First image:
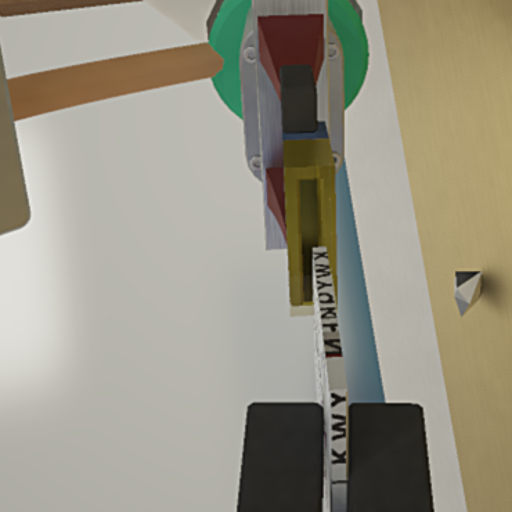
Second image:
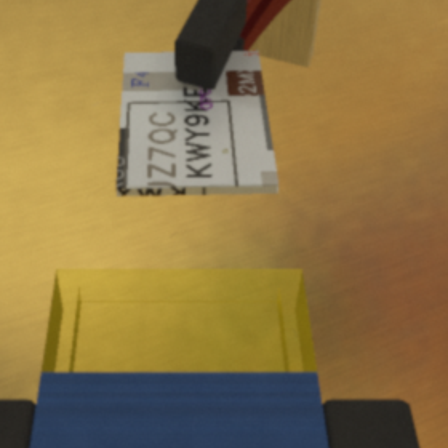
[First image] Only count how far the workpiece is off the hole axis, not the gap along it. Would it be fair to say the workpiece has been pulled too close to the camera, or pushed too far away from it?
pushed
